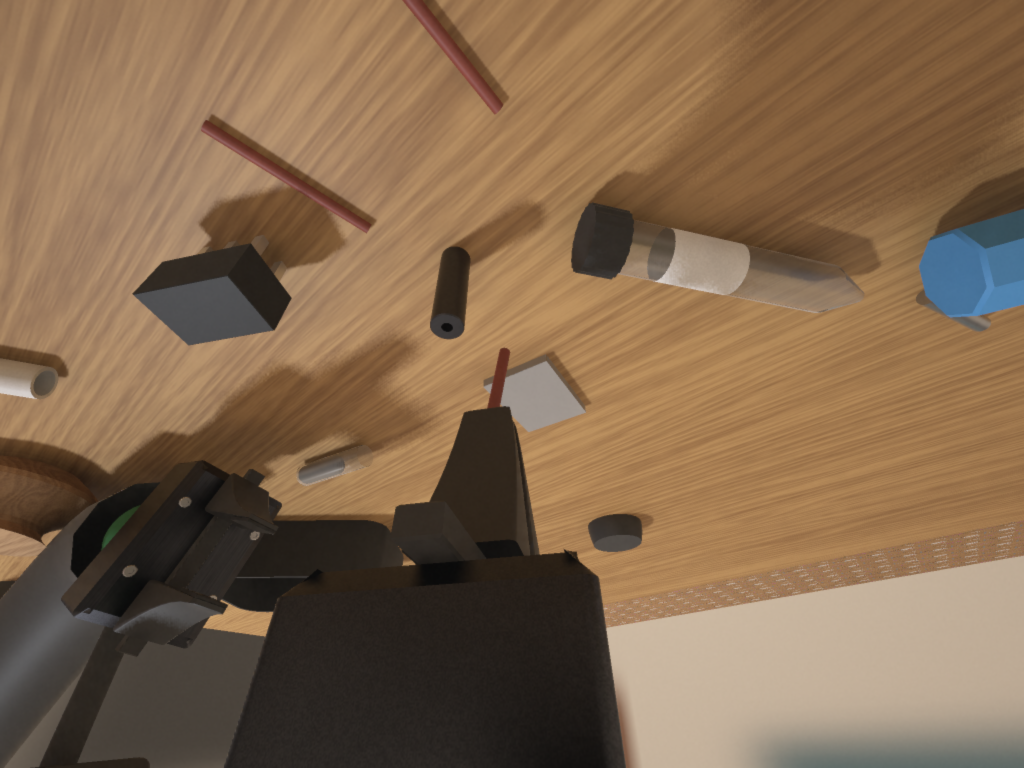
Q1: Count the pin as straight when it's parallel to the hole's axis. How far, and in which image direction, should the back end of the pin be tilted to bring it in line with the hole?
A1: 8° to the right

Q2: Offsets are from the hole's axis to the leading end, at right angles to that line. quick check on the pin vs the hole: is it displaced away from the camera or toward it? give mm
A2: away from the camera, 7.1 mm

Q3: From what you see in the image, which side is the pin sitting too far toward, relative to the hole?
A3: The right

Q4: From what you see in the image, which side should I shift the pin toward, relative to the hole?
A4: The left
